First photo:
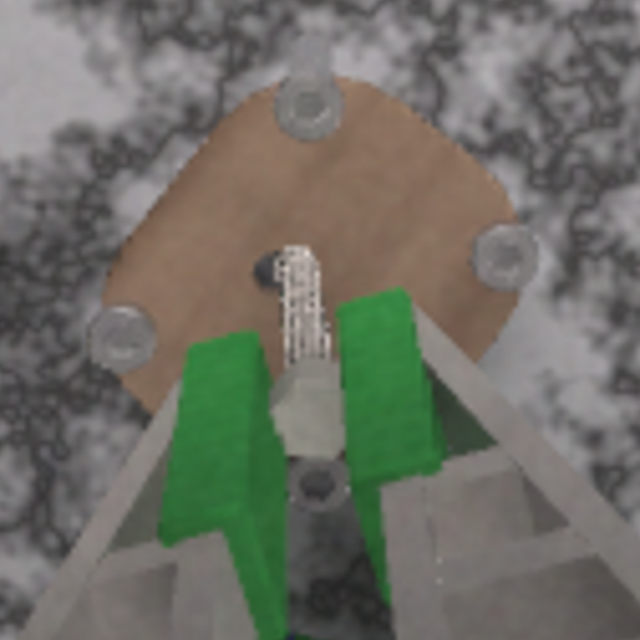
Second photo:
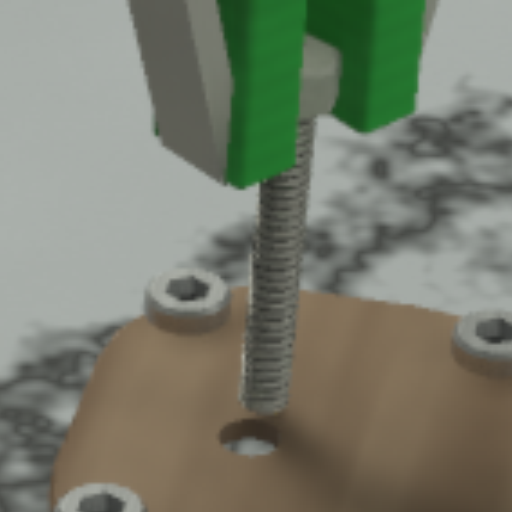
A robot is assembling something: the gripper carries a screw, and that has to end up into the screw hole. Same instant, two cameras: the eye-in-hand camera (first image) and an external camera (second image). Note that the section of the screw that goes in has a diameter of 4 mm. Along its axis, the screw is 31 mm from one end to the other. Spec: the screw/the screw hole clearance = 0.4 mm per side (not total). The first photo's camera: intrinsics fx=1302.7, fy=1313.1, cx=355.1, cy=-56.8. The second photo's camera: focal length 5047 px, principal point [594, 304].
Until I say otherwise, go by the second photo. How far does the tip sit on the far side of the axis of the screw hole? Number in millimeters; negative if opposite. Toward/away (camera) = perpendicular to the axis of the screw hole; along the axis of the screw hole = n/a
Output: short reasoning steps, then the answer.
The second photo: tip at [263, 401], screw hole at [250, 437]
The first photo: tip at [296, 262], screw hole at [276, 275]
Let g be the gap along the axis, d the offset away from the second photo's camera, and s the offset to the right in the second photo
s ≈ 0.9 mm
In the second photo it looks 2.8 mm out along the axis: 0.81 g + 0.58 d = 2.8
In the first photo it looks -1.3 mm out along the axis: 0.4 g - 0.85 d + 0.36 s = -1.3
Solving: g = 1.6 mm, d = 2.6 mm
Final answer: 2.6

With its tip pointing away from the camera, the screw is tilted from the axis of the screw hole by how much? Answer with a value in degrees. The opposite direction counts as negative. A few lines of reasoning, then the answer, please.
Tip at [263, 401]
20 mm back along its center line: [284, 179]
If it were straight, that would be at [270, 184]
The difference has a component of 6.5 px further from the camera
At about 7.17 px/mm, that's 6.5 / 7.17 = 0.9 mm
Its rear end leans asin(0.9 / 20) = 3° that way, so its tip points nearer to the camera
Final answer: -3

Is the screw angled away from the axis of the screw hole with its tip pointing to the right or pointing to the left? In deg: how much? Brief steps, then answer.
Tip at [263, 401]
20 mm back along its center line: [284, 179]
If it were straight, that would be at [270, 184]
The difference has a component of 14.4 px to the right
At about 13.37 px/mm, that's 14.4 / 13.37 = 1.1 mm
Its rear end leans asin(1.1 / 20) = 3° that way, so its tip points to the left
Final answer: Left, 3 deg

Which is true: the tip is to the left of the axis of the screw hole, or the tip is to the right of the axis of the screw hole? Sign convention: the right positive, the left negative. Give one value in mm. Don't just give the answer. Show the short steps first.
Tip at [263, 401], screw hole at [250, 437]
Gap along the axis ≈ 1.6 mm
Pushed straight in, it lands at [262, 417]
Its miss has a component of 12.1 px to the right
Scale that way ≈ 13.01 px/mm
Offset = 12.1 / 13.01 = 0.9 mm
Final answer: 0.9
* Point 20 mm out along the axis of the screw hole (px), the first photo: [268, 371]
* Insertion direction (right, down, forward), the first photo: [-0.03, -0.16, 0.99]
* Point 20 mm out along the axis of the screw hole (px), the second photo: [256, 221]
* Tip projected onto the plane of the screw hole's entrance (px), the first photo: [296, 256]
